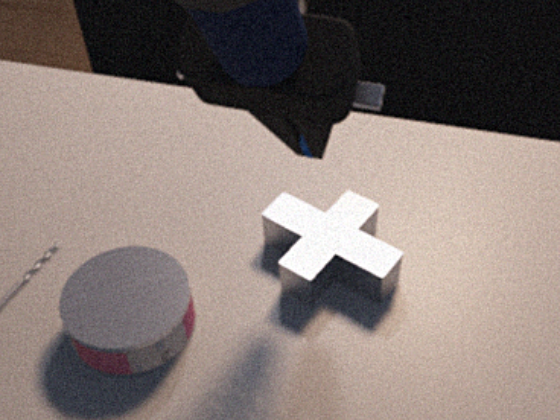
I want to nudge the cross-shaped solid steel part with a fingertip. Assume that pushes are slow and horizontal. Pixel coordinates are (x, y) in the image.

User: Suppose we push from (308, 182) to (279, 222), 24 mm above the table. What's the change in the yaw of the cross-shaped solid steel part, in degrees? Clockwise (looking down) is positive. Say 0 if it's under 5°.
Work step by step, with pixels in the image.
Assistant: In the image, it goes mostly down.
The center of mass is at (330, 247). Projected to the push's height, it's at (330, 239).
The push's line passes left of the center of mass.
Pushing down, left of the center of mass, turns it counterclockwise.
Answer: -26
